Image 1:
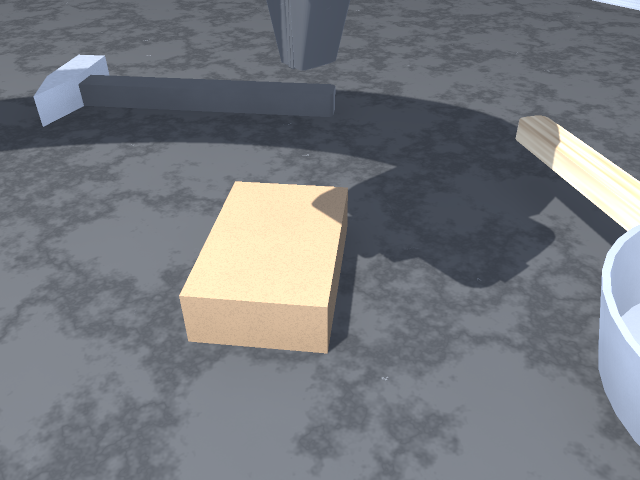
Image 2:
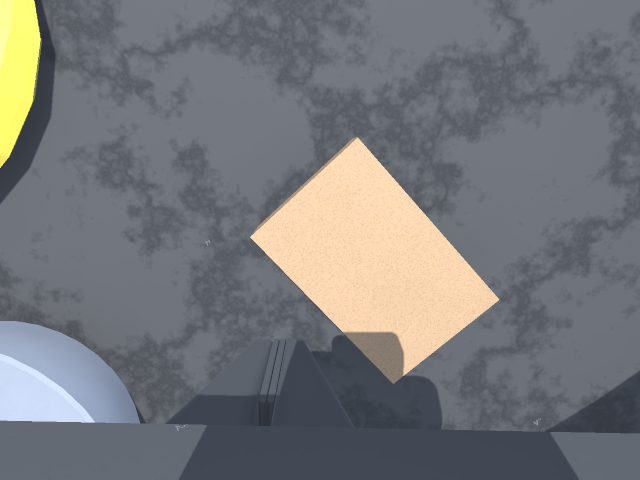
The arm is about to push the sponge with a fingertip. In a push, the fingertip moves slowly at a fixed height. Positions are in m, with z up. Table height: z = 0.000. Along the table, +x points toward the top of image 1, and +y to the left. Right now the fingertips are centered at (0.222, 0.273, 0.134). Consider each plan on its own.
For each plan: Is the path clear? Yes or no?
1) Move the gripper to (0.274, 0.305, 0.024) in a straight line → No
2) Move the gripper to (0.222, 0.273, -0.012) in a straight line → No
